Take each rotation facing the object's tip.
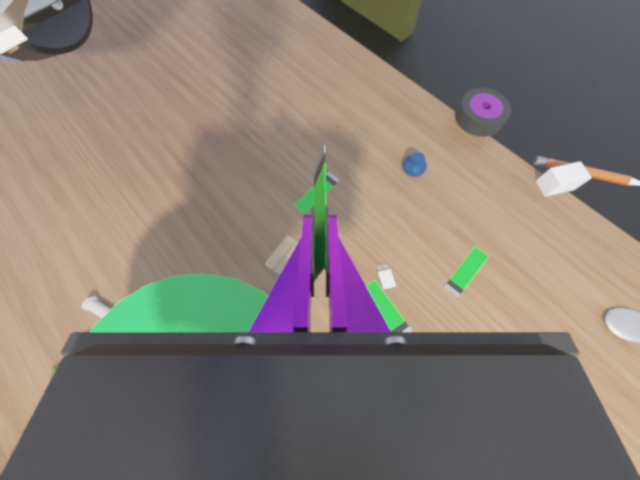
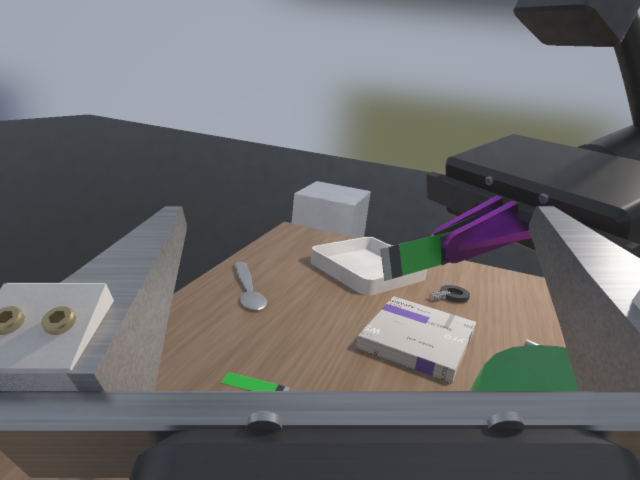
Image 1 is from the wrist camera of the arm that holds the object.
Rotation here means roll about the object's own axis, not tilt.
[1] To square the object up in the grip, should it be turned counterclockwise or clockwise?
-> clockwise
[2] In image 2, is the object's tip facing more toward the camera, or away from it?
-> toward
